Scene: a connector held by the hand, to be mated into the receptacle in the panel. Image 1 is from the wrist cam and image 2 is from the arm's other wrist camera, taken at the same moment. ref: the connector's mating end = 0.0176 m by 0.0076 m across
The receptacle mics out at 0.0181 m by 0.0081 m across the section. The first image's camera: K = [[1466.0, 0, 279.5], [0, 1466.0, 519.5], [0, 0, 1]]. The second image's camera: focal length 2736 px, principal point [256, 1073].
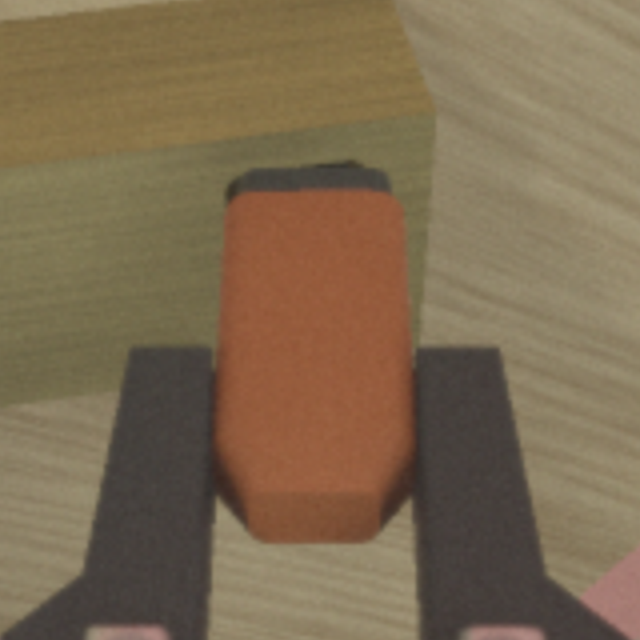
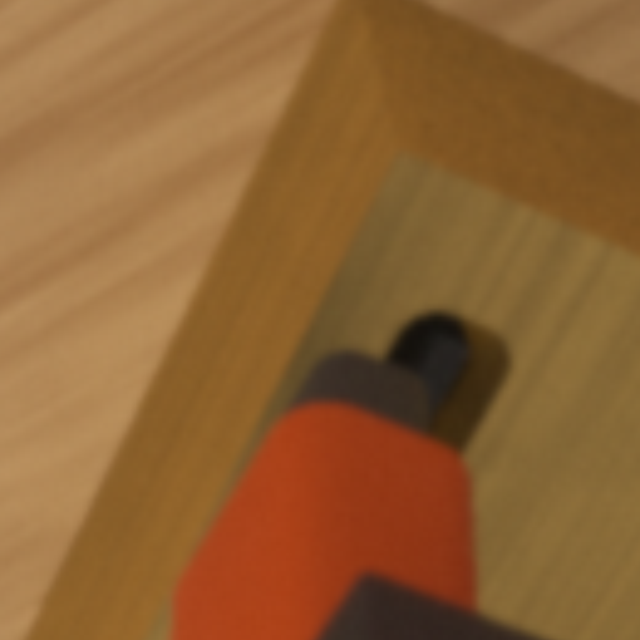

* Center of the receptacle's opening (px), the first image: [297, 193]
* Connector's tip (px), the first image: [314, 192]
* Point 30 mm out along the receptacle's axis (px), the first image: [346, 365]
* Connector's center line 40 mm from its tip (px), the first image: [314, 454]
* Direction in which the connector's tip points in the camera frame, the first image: [0.02, -0.79, 0.62]
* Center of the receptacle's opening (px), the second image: [406, 438]
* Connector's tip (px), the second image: [319, 463]
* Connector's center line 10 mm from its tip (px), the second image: [319, 571]
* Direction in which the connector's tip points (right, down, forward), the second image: [0.02, -0.79, 0.62]
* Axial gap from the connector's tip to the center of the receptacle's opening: 9.3 mm
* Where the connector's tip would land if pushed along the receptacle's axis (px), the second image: [307, 391]
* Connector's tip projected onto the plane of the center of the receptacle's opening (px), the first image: [300, 143]
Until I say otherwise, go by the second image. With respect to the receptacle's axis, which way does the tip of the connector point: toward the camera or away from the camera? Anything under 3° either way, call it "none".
Toward
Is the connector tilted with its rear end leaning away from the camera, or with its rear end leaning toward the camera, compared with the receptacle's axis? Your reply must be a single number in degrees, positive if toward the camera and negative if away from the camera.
-8.6
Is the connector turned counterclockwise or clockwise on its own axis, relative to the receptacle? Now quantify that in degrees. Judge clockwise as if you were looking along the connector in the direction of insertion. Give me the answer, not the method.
Clockwise, 0.4°
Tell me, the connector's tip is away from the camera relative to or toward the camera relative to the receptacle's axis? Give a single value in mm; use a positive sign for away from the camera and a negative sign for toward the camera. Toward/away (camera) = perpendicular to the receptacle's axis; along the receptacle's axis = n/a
-4.9
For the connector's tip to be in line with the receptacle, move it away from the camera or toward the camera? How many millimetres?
Away, 4.9 mm
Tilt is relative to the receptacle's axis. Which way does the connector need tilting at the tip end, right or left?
Left
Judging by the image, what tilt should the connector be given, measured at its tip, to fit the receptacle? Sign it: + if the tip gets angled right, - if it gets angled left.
-6.8°
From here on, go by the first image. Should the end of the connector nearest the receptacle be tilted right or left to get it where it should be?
left
